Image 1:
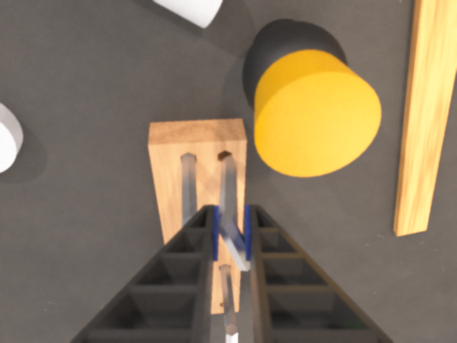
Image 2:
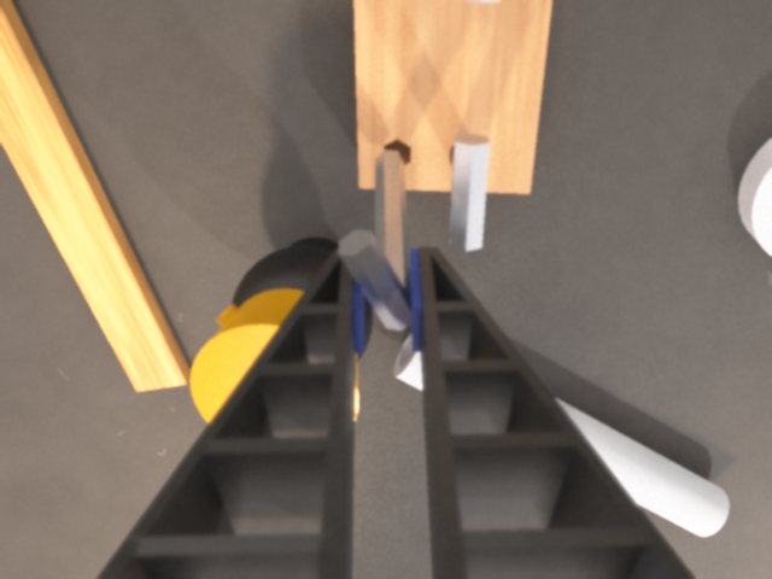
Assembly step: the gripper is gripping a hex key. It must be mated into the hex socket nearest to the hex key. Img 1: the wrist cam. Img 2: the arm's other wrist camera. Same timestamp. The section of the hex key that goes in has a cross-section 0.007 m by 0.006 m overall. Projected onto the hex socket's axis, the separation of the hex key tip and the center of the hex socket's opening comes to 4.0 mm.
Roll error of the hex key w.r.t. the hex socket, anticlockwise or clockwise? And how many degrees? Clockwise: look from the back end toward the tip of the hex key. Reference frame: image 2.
23 deg anticlockwise

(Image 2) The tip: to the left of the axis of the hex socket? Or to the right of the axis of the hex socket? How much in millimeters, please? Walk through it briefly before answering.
Tip at (389, 160), hex socket at (396, 154)
Gap along the axis ≈ 4.0 mm
Pushed straight in, it lands at (390, 154)
Its miss has a component of 5.7 px to the left
Scale that way ≈ 4.05 px/mm
Offset = 5.7 / 4.05 = 1.4 mm
Answer: 1.4 mm left

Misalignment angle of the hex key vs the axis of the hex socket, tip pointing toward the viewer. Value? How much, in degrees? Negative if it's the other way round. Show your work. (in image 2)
Tip at (389, 160)
50 mm back along its center line: (393, 309)
If it were straight, that would be at (365, 255)
The difference has a component of 50.3 px away from the viewer
At about 4.72 px/mm, that's 50.3 / 4.72 = 10.7 mm
Its back end leans asin(10.7 / 50) = 12° that way, so its tip points toward the viewer
Answer: 12

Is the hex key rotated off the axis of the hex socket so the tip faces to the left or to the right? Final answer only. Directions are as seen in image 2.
left
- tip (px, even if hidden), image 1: (229, 162)
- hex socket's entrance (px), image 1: (225, 157)
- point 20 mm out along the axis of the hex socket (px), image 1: (229, 187)
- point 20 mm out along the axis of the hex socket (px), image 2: (390, 184)
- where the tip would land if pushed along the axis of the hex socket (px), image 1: (228, 157)
